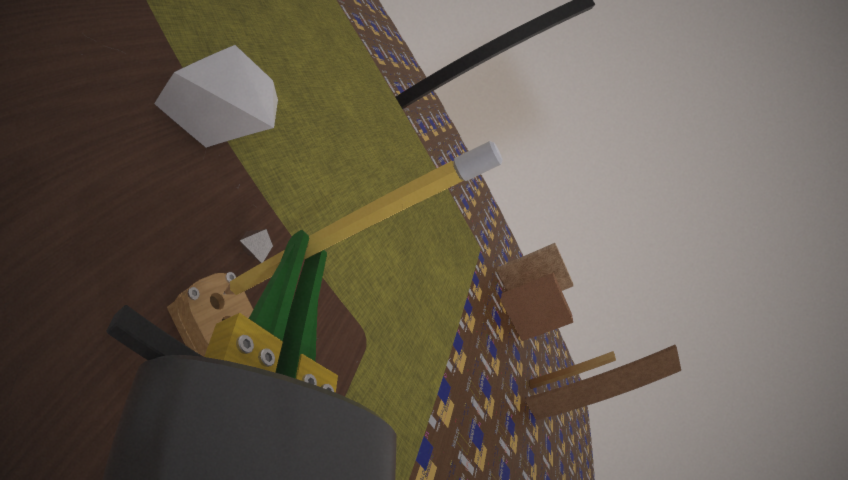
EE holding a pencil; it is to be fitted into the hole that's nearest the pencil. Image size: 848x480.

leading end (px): (223, 293)
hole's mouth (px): (217, 301)
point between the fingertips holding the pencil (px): (309, 242)
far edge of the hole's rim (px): (223, 297)
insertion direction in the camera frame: [-0.84, 0.40, 0.38]
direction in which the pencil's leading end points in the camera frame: [-0.85, 0.38, 0.36]
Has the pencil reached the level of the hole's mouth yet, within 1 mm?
no
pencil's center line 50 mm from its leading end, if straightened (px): (284, 257)
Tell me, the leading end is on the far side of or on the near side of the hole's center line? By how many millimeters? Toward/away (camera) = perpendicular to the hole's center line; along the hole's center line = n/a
near side, 1.3 mm
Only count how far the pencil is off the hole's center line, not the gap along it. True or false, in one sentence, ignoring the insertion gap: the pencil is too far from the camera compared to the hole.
False, it is not too far from the camera.
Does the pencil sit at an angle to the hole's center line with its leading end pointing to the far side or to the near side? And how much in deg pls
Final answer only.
near side, 1°
